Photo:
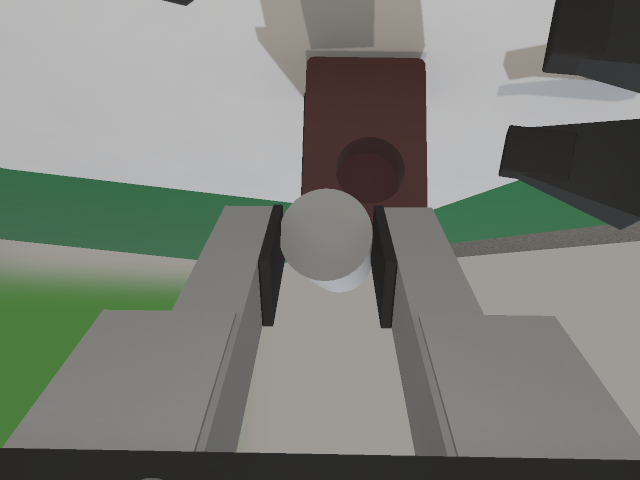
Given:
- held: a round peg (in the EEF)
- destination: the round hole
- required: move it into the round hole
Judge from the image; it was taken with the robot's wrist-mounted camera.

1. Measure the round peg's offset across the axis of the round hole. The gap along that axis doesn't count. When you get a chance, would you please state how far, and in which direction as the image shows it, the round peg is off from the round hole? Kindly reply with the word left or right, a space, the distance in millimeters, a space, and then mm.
left 11.7 mm
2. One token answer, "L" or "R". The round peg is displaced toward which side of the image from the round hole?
L
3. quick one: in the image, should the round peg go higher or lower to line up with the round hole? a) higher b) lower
a
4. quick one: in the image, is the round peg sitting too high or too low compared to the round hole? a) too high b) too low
b
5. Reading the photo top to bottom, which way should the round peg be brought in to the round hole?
Toward the top
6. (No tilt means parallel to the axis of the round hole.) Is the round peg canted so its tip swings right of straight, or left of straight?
Right
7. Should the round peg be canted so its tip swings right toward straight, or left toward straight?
Left
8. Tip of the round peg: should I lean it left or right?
Left.
